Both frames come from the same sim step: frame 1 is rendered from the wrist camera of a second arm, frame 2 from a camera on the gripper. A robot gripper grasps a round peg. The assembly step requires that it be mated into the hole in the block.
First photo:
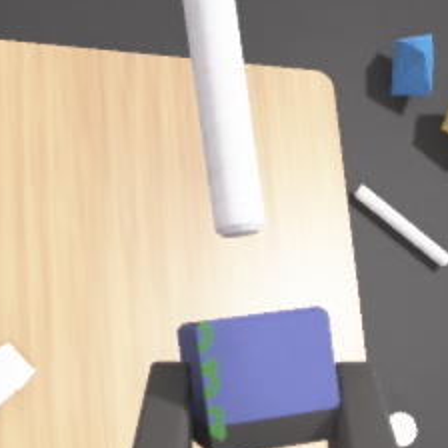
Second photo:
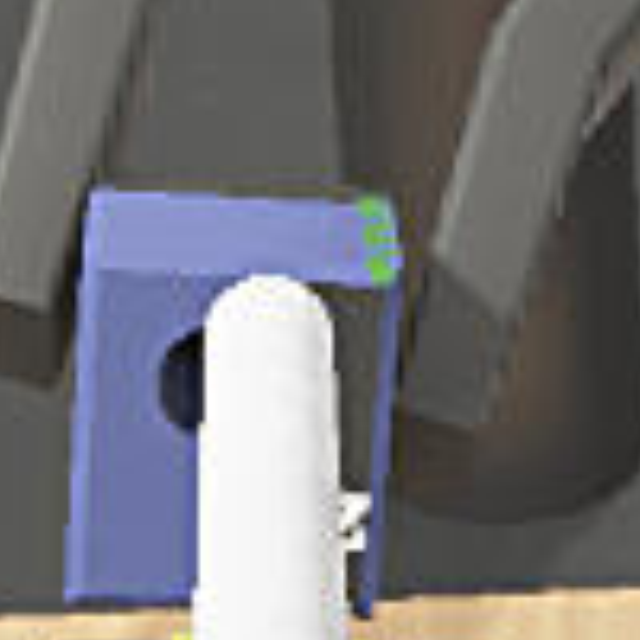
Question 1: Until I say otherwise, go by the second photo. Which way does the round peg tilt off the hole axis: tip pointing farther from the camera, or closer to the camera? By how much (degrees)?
4° closer
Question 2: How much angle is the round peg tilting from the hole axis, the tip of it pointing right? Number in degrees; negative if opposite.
+1
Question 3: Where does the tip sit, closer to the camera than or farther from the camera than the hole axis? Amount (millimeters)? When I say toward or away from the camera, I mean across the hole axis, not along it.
7 mm closer
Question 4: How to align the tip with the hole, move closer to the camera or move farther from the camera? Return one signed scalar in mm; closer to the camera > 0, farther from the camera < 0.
-7
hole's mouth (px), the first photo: (258, 313)
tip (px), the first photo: (240, 234)
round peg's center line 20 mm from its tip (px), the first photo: (222, 102)
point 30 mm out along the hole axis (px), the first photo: (233, 124)
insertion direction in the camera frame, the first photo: [0.13, 0.99, 0.09]
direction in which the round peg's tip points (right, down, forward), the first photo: [0.14, 0.99, 0.02]
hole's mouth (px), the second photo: (217, 384)
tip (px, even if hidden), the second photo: (269, 330)
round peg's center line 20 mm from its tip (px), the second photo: (270, 457)
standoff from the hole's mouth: 12 mm
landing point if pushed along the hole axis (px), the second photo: (266, 275)
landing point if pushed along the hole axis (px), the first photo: (251, 314)
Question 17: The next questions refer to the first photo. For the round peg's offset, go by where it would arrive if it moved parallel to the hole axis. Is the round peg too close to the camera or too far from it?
Too close
